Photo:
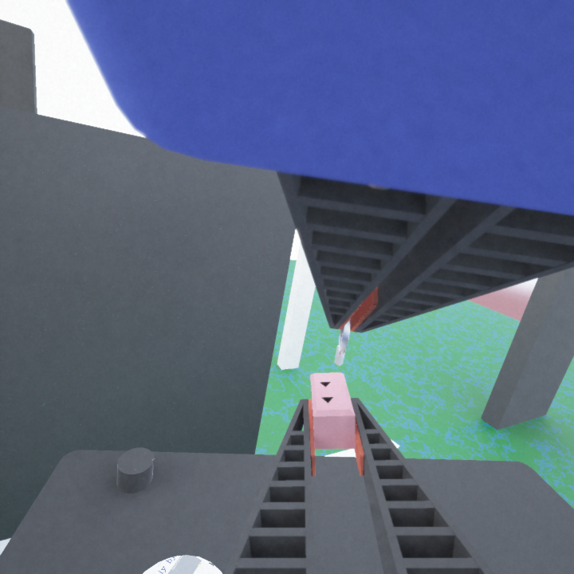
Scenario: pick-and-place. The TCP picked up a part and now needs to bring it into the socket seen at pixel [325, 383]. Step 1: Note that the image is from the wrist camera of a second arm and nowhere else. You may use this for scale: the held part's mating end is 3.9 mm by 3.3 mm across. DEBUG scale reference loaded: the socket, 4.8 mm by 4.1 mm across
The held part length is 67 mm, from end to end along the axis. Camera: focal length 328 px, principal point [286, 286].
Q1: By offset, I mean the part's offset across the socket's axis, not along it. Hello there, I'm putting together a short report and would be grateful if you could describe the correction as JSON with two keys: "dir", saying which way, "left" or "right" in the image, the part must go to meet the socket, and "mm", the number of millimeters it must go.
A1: {"dir": "left", "mm": 6.1}

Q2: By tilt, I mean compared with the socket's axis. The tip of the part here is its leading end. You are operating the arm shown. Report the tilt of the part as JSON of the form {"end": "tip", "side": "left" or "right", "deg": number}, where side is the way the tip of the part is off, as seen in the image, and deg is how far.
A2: {"end": "tip", "side": "left", "deg": 11}

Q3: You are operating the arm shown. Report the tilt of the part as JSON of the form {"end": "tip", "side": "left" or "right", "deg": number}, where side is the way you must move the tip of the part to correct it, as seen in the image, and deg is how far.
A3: {"end": "tip", "side": "right", "deg": 11}

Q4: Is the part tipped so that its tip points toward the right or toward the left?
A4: Its tip points toward the left.

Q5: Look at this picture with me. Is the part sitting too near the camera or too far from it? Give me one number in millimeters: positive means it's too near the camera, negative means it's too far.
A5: +2.3 mm

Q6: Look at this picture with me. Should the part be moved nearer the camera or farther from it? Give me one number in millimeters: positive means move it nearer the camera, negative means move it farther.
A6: -2.3 mm

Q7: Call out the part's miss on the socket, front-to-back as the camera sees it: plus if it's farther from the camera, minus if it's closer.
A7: -2.3 mm
